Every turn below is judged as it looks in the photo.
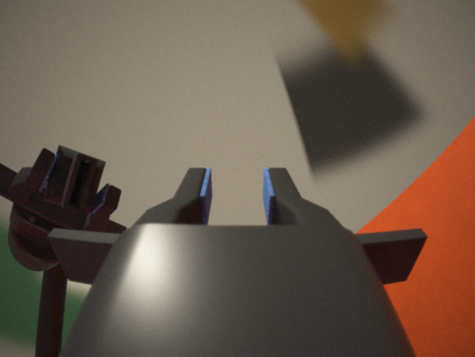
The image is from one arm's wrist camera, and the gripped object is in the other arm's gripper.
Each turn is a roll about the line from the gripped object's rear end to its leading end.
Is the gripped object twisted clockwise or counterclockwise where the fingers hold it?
Counterclockwise
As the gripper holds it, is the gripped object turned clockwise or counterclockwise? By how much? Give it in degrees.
Counterclockwise, 9.6°
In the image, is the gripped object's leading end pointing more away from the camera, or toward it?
Toward
